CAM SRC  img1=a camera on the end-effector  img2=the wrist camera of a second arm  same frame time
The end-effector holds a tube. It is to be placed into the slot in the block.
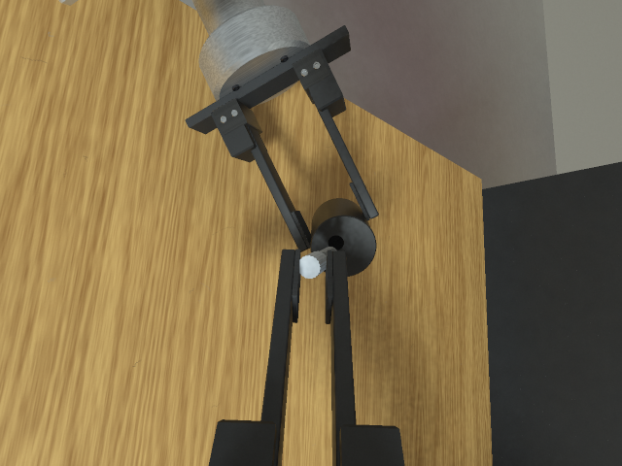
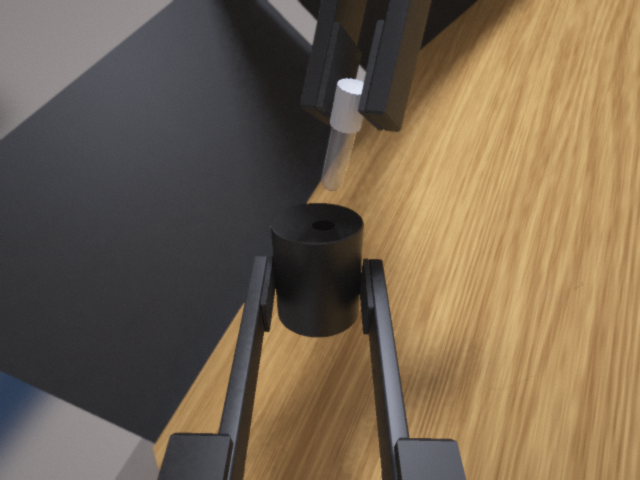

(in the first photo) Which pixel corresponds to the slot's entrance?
(336,242)

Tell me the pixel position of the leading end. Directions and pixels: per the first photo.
(331,253)

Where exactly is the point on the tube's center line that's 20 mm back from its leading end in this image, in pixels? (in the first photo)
(321,259)

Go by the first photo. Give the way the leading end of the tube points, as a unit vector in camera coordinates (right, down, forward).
[0.31, -0.10, 0.95]

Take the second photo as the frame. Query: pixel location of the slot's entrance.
(323,225)

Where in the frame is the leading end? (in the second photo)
(330,188)

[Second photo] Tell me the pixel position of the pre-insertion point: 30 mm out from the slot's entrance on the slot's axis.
(323,151)

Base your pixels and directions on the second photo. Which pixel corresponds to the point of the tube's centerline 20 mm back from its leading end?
(341,142)

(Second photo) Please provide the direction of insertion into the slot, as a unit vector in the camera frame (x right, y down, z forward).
[0.01, 0.88, 0.48]

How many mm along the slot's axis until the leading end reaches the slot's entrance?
16.3 mm

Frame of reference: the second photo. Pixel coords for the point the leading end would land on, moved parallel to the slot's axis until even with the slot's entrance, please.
(330,226)

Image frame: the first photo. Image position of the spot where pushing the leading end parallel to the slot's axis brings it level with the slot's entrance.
(330,243)

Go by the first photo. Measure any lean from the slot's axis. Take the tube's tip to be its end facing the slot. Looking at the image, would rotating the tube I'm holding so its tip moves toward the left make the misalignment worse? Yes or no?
No

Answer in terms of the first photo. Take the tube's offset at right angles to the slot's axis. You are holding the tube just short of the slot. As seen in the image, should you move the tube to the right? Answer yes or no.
Yes

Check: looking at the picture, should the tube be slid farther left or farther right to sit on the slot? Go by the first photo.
Farther right

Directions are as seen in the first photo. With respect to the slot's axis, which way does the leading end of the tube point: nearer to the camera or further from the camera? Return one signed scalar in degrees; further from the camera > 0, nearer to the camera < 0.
14.1

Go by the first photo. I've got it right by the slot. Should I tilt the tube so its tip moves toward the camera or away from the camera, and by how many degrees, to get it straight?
Tip toward the camera, 14.1°
